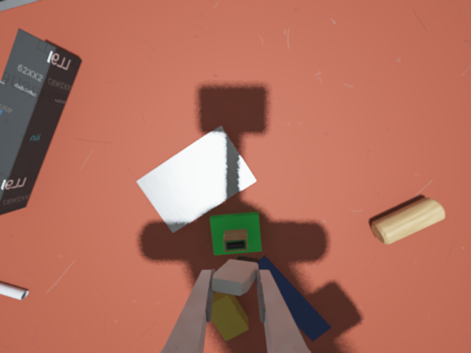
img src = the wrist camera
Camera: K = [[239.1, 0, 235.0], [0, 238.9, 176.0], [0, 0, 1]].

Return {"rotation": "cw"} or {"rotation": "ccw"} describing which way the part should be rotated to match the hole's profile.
{"rotation": "ccw"}

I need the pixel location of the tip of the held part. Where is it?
[248, 260]

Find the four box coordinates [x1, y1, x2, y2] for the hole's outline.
[226, 241, 244, 249]

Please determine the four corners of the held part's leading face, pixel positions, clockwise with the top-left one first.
[239, 255], [258, 258], [257, 265], [239, 263]

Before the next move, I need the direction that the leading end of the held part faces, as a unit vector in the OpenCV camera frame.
[0.31, 0.03, 0.95]

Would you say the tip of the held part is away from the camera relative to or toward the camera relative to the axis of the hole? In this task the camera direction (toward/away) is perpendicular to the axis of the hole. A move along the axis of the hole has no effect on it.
away

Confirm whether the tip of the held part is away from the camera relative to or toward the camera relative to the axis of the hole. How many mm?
away, 2 mm

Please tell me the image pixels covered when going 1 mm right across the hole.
1.4

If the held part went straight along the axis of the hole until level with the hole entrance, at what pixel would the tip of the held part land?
[247, 247]

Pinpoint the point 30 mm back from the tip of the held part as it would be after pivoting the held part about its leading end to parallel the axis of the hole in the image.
[250, 290]

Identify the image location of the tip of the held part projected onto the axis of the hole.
[235, 257]

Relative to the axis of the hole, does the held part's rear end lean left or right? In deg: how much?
left, 17°

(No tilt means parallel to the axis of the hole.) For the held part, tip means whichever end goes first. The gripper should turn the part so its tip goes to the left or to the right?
So the tip goes to the left.

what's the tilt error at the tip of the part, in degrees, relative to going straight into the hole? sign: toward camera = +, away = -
-11°

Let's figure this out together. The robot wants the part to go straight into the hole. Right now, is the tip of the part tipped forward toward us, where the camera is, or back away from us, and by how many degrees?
Back away from us, 11 degrees.
